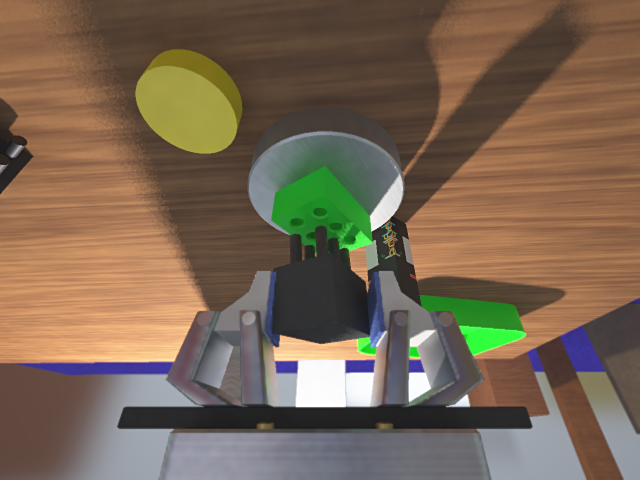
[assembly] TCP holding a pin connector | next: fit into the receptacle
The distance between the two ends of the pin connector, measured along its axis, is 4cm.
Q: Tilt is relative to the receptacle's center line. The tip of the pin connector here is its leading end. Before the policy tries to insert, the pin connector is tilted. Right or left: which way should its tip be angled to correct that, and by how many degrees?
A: Right, 4 degrees
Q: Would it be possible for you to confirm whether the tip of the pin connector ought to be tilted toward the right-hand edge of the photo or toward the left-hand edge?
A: It ought to be tilted toward the right-hand edge.
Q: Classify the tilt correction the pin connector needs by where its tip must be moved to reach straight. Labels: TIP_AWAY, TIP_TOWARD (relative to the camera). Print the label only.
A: TIP_AWAY
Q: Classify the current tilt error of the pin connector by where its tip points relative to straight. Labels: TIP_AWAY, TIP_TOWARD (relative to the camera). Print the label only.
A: TIP_TOWARD
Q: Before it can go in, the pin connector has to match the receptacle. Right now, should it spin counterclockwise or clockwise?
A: counterclockwise
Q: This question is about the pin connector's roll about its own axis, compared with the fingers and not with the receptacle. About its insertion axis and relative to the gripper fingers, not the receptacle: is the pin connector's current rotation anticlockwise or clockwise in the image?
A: anticlockwise
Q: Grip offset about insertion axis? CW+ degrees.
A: -26°
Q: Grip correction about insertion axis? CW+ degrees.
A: +26°
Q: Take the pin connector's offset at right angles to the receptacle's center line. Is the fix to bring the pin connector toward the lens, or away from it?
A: Toward the lens, 3.3 mm.
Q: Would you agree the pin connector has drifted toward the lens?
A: No
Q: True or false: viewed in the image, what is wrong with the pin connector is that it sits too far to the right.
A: False
